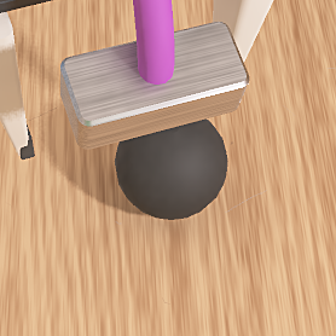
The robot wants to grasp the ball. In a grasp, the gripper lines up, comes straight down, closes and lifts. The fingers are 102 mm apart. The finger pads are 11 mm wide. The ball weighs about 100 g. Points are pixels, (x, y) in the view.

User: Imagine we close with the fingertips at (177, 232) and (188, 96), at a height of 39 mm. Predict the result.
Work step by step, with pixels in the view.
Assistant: Way in: clear.
The fingers overlap it by 30 mm from their tips.
Width at the pads: 67 mm
Once gripped, the pads press on it about 10° from head-on.
Weight: about 100 g
Center of mass: (171, 163), 8 mm horizontally from the middle of where it's gripped
The pads can hold that.
Answer: It's held firmly, and lifts cleanly.
